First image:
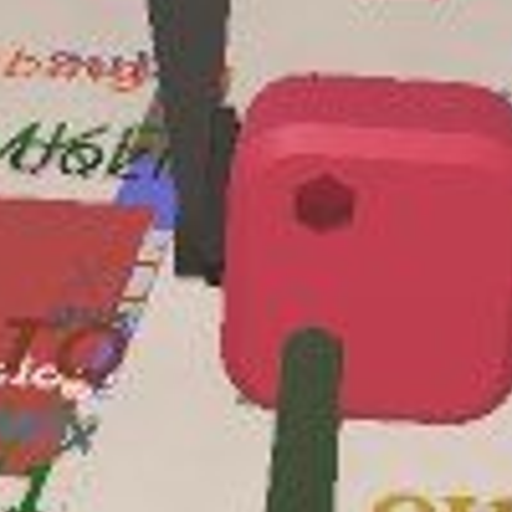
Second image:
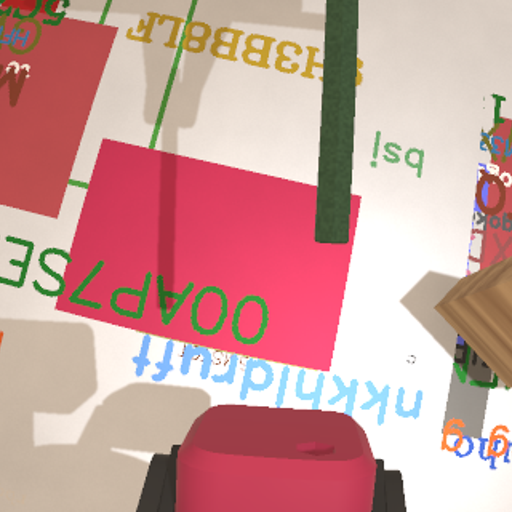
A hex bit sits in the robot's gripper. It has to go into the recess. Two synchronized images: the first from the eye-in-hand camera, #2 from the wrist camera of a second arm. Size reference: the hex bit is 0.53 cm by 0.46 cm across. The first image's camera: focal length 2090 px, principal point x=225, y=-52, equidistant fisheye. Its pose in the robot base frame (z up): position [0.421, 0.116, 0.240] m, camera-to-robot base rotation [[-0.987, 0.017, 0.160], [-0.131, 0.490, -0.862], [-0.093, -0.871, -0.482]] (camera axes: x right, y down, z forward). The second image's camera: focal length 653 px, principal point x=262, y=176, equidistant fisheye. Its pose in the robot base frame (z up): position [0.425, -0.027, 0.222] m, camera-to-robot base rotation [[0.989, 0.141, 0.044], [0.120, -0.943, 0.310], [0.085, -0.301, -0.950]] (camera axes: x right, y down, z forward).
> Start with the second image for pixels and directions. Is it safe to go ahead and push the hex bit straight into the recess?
Yes. It's lined up and straight, so guide it straight in.

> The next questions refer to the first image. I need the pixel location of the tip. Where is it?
x=312, y=352

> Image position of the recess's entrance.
x=324, y=205

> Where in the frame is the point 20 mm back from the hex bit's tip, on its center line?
x=302, y=483

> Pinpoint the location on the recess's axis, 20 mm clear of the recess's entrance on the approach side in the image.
x=317, y=300

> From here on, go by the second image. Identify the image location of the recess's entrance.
x=315, y=448

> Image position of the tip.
x=330, y=243

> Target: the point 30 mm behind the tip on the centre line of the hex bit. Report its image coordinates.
x=341, y=31

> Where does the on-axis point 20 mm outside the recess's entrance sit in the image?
x=326, y=311

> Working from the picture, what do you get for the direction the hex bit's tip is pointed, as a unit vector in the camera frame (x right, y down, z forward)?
[-0.06, 1.00, -0.08]

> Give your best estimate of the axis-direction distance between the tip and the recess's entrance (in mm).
29 mm

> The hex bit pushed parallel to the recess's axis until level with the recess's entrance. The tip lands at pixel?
x=315, y=448

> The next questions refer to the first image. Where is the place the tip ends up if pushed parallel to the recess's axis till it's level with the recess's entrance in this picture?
x=324, y=205
